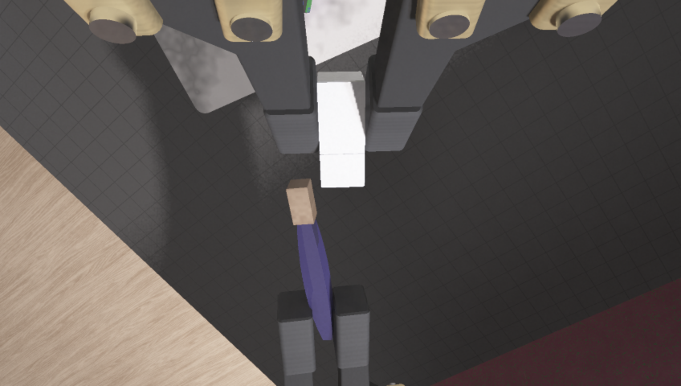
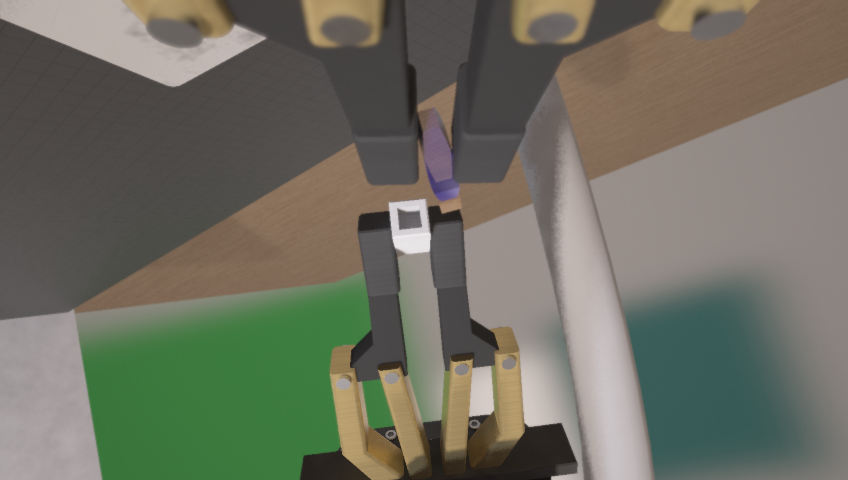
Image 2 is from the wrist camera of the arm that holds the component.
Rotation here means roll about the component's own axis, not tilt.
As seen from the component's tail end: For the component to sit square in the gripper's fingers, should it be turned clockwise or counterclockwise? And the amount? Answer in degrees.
Clockwise, 13 degrees

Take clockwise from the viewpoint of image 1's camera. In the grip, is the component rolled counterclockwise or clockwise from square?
Clockwise

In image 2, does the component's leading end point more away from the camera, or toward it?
Away

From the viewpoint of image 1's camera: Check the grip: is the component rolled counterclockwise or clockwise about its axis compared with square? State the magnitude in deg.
Clockwise, 13 degrees

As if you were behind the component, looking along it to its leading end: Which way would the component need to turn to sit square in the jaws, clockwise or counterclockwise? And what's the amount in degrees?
Clockwise, 13 degrees
